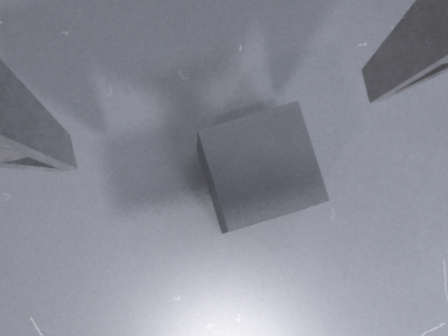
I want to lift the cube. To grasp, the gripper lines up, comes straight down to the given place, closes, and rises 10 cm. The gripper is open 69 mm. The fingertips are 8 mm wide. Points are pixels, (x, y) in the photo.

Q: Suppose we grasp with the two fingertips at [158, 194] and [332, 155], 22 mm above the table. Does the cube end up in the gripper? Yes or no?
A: Yes
